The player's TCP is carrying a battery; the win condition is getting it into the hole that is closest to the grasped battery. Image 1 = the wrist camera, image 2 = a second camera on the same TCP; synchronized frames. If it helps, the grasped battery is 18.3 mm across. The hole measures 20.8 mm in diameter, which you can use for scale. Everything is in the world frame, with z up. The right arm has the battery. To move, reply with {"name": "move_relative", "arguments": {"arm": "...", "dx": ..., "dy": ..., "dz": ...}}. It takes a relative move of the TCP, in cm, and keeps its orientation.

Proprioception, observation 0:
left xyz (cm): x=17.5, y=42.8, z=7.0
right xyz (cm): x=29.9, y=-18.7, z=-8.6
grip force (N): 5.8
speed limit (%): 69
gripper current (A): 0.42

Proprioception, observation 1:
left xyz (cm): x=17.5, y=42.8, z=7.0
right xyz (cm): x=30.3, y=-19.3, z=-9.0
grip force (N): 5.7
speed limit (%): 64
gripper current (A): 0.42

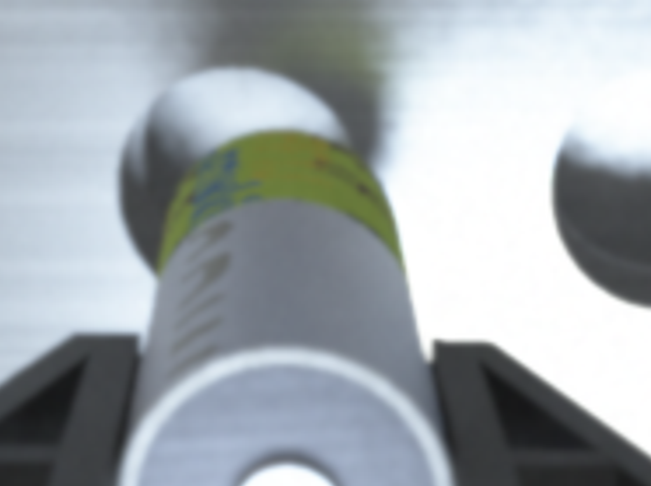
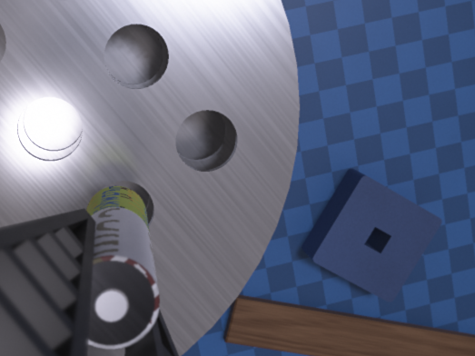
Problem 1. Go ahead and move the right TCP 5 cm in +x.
{"name": "move_relative", "arguments": {"arm": "right", "dx": 5.0, "dy": 0.0, "dz": 0.0}}
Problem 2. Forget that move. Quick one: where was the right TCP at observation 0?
x=29.9, y=-18.7, z=-8.6
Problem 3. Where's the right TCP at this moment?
x=30.3, y=-19.3, z=-9.0
